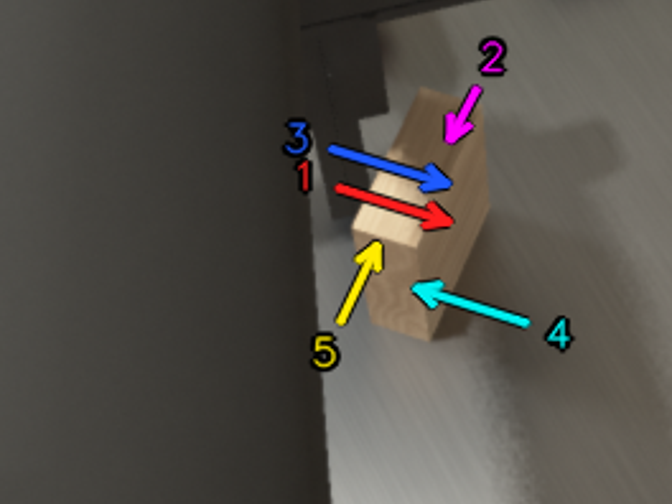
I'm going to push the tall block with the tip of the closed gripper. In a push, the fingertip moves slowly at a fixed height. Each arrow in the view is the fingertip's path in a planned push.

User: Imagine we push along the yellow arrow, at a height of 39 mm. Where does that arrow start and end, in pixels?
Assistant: From [340, 321] to [377, 245]

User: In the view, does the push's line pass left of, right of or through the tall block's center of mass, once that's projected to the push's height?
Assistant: Left of it

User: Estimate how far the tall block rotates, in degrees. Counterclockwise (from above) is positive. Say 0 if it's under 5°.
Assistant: -6
